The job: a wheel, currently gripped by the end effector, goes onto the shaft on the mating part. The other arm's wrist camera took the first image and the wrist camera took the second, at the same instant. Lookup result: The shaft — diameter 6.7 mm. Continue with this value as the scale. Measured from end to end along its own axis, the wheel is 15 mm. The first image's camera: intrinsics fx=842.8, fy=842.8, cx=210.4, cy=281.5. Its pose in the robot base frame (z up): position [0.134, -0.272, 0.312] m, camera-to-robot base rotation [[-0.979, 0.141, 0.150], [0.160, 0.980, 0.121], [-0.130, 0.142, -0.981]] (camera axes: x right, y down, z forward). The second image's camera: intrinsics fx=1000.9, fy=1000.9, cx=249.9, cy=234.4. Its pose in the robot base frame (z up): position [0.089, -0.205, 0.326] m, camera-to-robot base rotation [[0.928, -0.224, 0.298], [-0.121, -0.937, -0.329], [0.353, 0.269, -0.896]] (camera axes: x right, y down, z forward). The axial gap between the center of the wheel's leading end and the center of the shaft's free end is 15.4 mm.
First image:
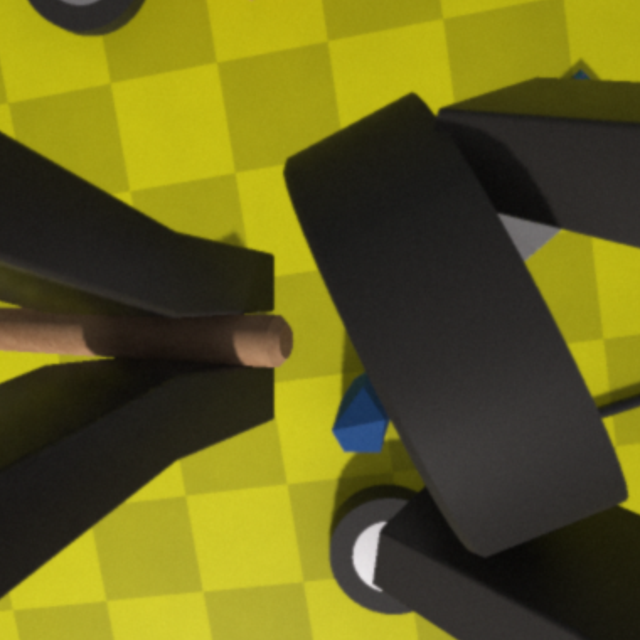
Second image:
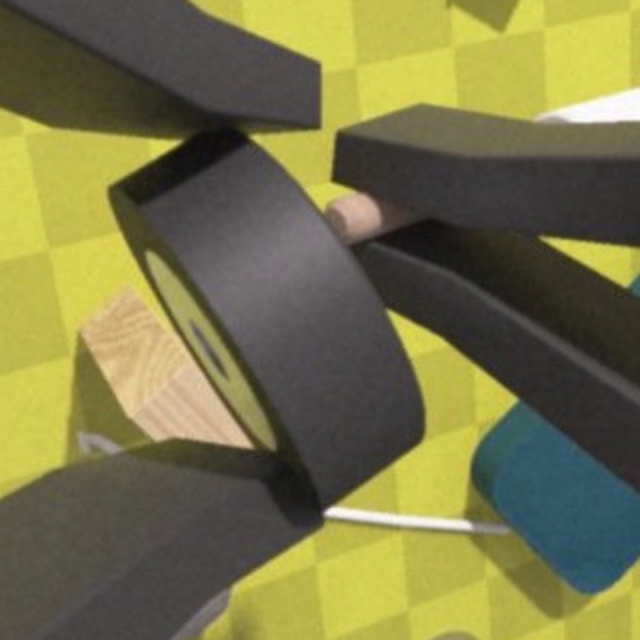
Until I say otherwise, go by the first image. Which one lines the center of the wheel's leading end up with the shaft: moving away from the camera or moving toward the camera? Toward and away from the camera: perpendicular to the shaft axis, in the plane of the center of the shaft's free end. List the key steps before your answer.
The first image: leading end at (378, 351), shaft at (286, 341)
The second image: leading end at (311, 284), shaft at (334, 223)
Let g be the gap along the axis, d the offset away from the first image's camera, and s the offset downward in the first image
s ≈ 0.6 mm
In the first image it looks 9.7 mm out along the axis: 0.91 g + 0.4 d = 9.7
In the second image it looks 6.1 mm across the axis (down is positive): -0.6 d - 0.8 s = 6.1
Solving: g = 15.5 mm, d = -11.0 mm
So: Away

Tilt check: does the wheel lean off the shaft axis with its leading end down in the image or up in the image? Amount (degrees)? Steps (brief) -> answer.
Leading end at (378, 351)
10 mm back along its center line: (466, 310)
If it were straight, that would be at (475, 355)
The difference has a component of 45.7 px up in the image
At about 9.82 px/mm, that's 45.7 / 9.82 = 4.7 mm
Its tail end leans asin(4.7 / 10) = 28° that way, so its leading end points down in the image
So: Down, 28°

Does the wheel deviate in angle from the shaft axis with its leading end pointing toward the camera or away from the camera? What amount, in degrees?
Toward, 13°

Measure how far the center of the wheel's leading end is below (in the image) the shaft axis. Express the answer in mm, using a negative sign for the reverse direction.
0.6
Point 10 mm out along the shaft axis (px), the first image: (362, 344)
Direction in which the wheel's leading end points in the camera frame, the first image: [-0.87, 0.44, 0.21]
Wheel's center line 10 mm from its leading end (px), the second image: (242, 329)
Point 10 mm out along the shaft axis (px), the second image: (282, 240)
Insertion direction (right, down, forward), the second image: [0.74, -0.22, 0.63]
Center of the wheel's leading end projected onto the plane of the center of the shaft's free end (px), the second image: (395, 253)
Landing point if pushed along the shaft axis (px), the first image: (248, 344)
